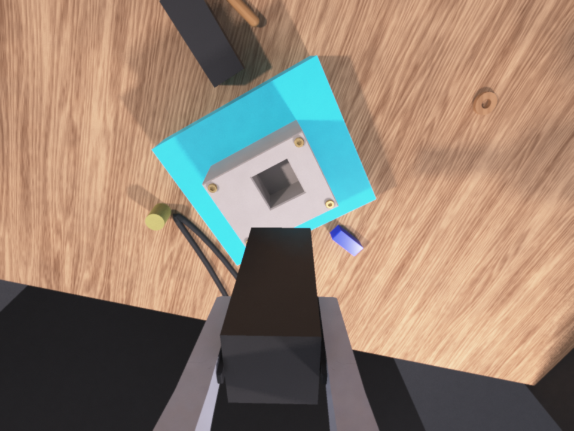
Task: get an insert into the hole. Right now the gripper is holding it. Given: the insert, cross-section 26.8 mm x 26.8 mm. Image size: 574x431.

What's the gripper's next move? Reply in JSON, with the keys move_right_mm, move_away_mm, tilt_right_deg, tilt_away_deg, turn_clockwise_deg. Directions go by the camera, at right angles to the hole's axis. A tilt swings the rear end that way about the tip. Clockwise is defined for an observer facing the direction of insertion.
{"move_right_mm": 3.0, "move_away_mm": -0.7, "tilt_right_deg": 5, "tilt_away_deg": 3, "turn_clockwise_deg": -27}
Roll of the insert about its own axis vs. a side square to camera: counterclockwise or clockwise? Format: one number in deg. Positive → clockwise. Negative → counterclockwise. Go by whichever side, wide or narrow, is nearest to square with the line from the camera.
-5
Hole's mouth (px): [278, 184]
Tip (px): [281, 253]
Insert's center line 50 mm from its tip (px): [274, 334]
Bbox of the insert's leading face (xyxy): [251, 227, 310, 277]
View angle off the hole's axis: 21 degrees
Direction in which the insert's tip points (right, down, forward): [0.03, -0.41, 0.91]
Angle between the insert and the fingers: 1 degree
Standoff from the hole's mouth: 86 mm
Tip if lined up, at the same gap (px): [287, 251]
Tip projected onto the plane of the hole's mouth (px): [274, 186]
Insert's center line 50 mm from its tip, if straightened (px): [289, 339]
